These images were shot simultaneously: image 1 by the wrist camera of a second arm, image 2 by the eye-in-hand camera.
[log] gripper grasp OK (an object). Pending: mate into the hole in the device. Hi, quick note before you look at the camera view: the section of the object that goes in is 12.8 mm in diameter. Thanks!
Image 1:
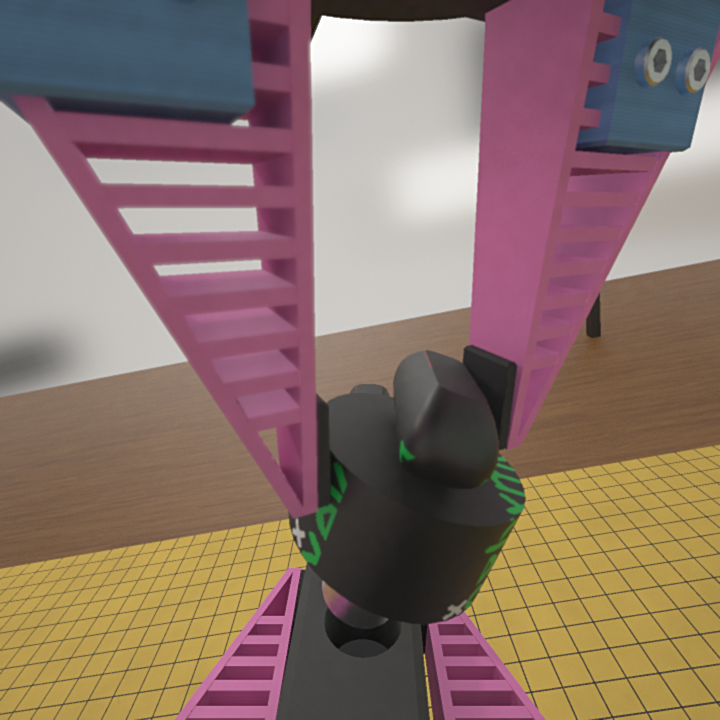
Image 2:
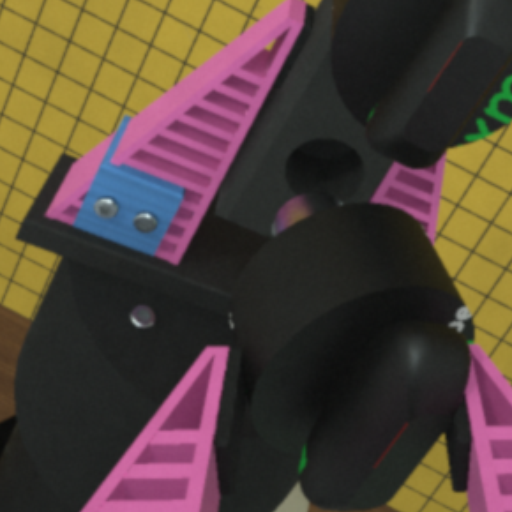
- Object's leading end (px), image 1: (356, 596)
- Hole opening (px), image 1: (363, 619)
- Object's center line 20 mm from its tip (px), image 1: (396, 502)
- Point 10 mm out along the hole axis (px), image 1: (363, 578)
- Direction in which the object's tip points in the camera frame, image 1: [-0.32, 0.90, 0.29]
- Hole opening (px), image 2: (324, 172)
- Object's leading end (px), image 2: (308, 218)
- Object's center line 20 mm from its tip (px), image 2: (343, 313)
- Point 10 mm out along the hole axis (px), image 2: (323, 207)
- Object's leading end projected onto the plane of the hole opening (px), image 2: (310, 184)
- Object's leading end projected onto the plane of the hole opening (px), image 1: (356, 637)
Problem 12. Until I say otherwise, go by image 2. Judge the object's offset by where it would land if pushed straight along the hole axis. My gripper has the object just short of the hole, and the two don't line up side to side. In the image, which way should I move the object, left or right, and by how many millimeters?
Right, 2.5 mm
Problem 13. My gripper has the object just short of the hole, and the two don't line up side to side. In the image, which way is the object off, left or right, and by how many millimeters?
Left, 2.5 mm
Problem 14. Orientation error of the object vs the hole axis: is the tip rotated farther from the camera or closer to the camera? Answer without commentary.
Closer
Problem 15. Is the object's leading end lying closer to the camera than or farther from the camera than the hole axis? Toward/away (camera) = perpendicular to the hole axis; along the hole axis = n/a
Farther
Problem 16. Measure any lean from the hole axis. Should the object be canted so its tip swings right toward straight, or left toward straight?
Right
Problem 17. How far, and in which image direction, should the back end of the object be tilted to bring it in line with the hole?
17.8° to the left
